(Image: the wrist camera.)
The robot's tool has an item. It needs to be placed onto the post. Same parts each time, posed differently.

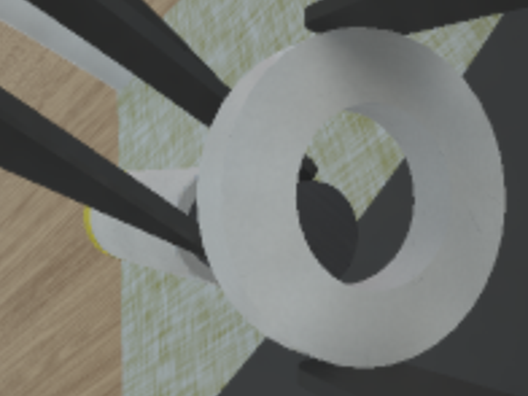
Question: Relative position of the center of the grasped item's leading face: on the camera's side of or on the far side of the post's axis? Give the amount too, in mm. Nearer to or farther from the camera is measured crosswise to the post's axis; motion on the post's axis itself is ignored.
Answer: camera's side, 13.8 mm
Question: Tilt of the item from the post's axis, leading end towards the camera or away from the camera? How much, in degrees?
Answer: away, 4°
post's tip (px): [313, 236]

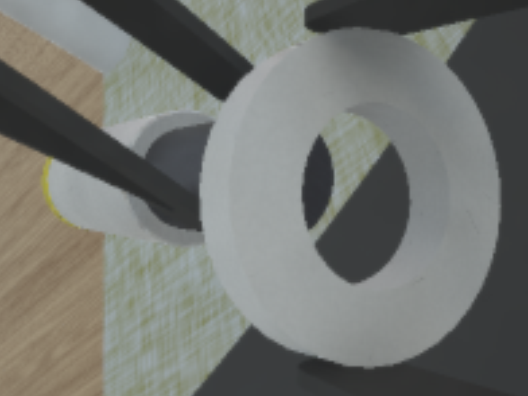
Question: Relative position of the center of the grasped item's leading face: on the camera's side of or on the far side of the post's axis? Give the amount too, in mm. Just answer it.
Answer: far side, 3.8 mm
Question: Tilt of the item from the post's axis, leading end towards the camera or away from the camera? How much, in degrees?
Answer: 0°
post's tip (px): [279, 176]

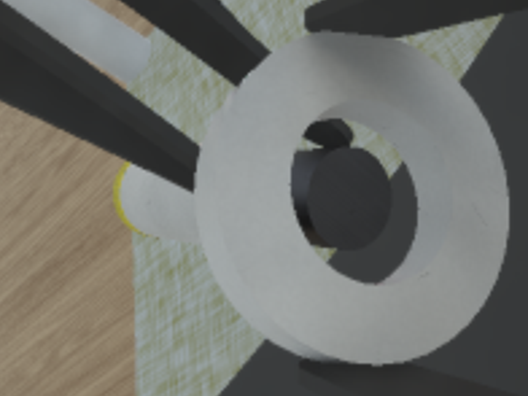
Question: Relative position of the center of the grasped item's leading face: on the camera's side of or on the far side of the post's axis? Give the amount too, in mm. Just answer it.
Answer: camera's side, 24.6 mm
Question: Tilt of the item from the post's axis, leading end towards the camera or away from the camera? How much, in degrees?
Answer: away, 7°
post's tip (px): [351, 198]

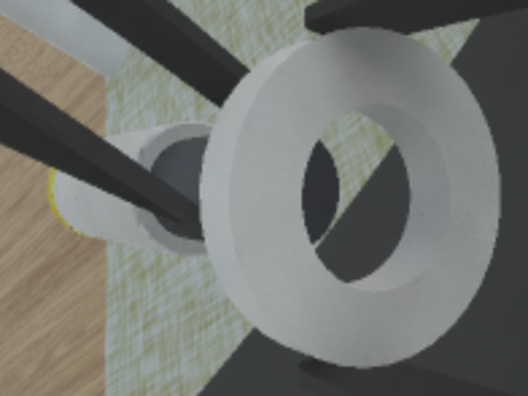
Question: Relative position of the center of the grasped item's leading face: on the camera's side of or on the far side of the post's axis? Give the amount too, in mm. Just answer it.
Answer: far side, 1.9 mm
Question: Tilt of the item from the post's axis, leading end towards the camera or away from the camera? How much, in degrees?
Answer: 0°
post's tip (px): [286, 189]
